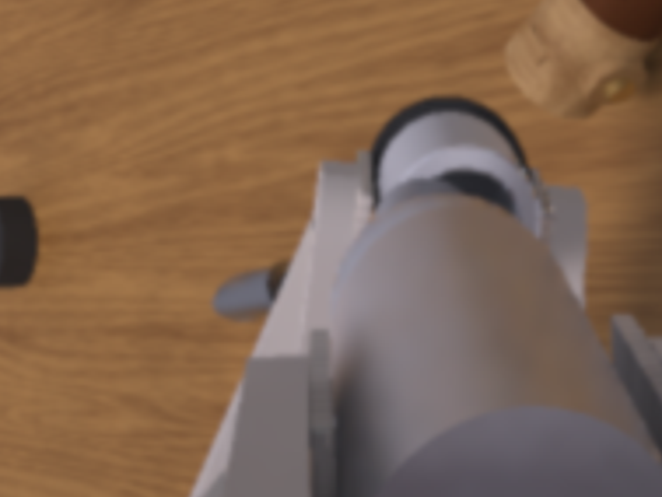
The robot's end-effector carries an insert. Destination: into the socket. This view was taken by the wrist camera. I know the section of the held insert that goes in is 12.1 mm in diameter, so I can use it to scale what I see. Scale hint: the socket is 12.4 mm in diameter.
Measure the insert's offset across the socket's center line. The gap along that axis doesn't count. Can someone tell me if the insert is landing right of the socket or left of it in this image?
It's landing left of it.
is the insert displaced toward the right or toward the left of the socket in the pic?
toward the left
